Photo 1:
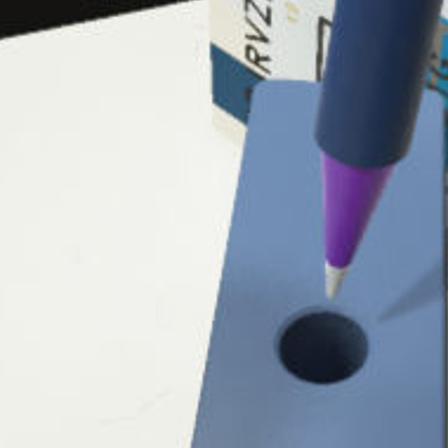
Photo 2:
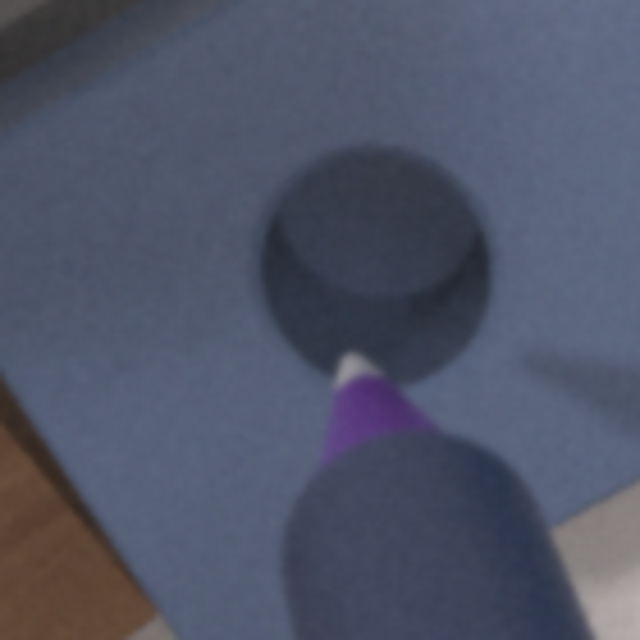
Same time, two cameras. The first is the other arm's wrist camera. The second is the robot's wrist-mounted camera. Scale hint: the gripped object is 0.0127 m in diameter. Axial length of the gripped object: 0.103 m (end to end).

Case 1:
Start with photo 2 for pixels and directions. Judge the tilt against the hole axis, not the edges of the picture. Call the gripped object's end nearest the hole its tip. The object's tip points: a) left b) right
a
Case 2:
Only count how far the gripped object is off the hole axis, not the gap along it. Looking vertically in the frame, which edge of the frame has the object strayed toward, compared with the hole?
The bottom edge
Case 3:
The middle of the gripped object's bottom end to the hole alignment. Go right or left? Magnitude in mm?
1.3 mm right
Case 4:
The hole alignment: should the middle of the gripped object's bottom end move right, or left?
Right
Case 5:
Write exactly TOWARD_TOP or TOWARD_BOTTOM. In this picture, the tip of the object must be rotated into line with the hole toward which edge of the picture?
TOWARD_BOTTOM
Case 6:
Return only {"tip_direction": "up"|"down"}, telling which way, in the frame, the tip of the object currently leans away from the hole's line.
{"tip_direction": "up"}
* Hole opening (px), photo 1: (324, 344)
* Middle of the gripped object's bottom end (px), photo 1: (331, 295)
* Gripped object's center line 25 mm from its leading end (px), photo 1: (357, 165)
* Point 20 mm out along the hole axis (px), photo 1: (329, 257)
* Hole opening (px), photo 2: (376, 277)
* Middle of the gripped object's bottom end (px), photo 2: (353, 365)
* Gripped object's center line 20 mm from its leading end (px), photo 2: (393, 488)
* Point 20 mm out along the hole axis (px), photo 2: (373, 368)
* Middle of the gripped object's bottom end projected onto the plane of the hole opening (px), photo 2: (356, 302)
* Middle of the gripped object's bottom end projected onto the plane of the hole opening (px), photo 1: (328, 353)
